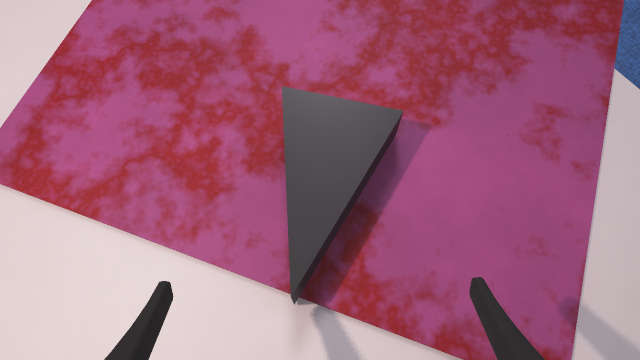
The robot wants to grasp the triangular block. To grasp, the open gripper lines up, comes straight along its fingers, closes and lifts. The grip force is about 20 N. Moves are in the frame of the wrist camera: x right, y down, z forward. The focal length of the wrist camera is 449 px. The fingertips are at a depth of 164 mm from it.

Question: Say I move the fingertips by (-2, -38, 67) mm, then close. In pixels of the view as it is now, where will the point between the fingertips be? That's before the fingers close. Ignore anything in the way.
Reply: (317, 183)

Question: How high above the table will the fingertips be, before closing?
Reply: 32 mm

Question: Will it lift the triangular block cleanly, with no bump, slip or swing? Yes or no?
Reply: No
